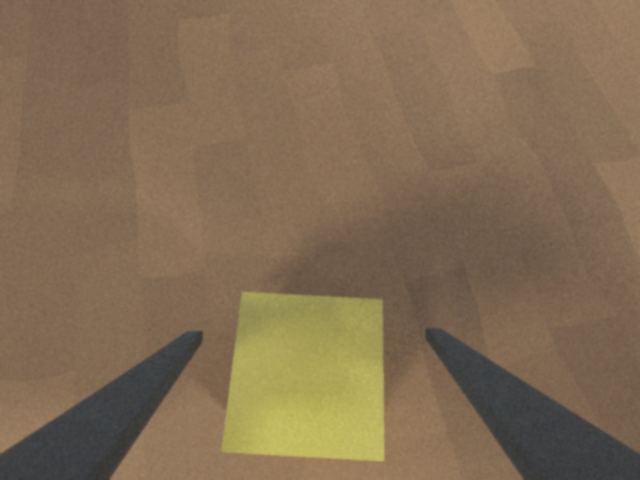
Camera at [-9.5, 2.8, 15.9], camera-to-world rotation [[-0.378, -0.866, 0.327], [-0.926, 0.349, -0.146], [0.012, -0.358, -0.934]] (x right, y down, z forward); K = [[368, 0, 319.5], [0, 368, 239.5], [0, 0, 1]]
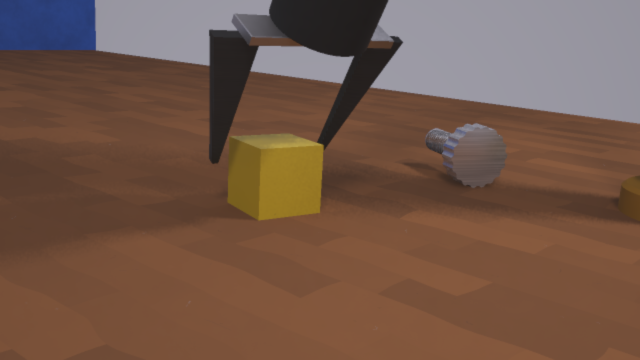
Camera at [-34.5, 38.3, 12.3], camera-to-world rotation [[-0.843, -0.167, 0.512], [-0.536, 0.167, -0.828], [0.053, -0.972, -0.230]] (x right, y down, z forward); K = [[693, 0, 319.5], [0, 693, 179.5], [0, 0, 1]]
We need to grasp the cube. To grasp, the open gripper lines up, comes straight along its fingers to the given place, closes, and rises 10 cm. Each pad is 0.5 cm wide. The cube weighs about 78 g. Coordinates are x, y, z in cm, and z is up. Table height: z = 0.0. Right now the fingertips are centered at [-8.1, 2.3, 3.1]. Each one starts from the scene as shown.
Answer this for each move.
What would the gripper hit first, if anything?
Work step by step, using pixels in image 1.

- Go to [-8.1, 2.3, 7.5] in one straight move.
Path of the gripper's tip: [314, 334] to [314, 311]
Height above the table: 3.1 cm to 7.5 cm
Nothing is in the way.
Answer: Nothing

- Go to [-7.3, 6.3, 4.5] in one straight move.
Path of the gripper's tip: [314, 334] to [178, 354]
Height above the table: 3.1 cm to 4.5 cm
After 1.9 cm, a finger hits the cube at [377, 337].
Answer: The cube

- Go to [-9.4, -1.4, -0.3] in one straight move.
Path of the gripper's tip: [314, 334] to [405, 339]
Height above the table: 3.1 cm to -0.3 cm
After 1.8 cm, a finger hits the cube at [230, 387].
Answer: The cube
